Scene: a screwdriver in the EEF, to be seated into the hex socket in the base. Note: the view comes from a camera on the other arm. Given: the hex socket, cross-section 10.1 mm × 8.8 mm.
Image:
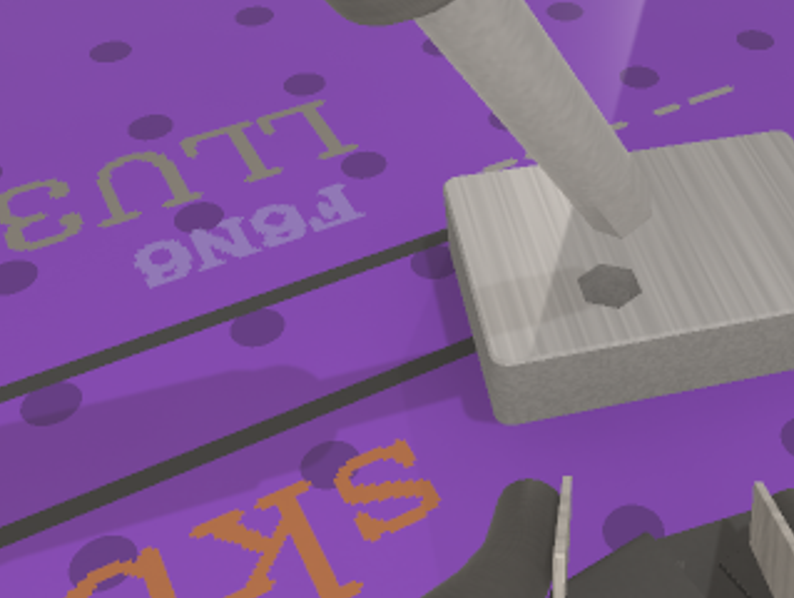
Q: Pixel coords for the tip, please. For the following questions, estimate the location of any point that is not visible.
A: (623, 209)

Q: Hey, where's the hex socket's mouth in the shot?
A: (609, 285)

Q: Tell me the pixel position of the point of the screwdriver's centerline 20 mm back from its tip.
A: (563, 130)

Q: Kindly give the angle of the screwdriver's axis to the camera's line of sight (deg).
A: 35.9

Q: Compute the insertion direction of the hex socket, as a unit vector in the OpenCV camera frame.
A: [-0.03, 0.65, 0.76]

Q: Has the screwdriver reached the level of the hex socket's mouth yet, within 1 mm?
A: no

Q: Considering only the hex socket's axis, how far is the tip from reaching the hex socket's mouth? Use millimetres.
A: 15.8 mm

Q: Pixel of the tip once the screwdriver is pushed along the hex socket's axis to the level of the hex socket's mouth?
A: (618, 292)

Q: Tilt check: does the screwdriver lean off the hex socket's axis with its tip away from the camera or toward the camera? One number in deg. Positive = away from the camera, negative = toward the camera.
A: 22.4

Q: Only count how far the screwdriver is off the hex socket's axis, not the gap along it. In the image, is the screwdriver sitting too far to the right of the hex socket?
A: Yes

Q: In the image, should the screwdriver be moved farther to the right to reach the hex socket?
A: No

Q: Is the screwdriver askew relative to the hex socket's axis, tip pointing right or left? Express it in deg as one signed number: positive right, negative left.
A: 23.1

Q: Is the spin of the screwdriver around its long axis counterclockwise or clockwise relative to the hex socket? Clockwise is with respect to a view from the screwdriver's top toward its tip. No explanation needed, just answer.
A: clockwise

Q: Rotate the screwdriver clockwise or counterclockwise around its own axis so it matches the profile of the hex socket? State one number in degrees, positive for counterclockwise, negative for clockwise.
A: 19.1

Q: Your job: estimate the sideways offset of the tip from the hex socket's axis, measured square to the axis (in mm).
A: 2.0

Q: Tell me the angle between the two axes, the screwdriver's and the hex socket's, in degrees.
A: 31.7
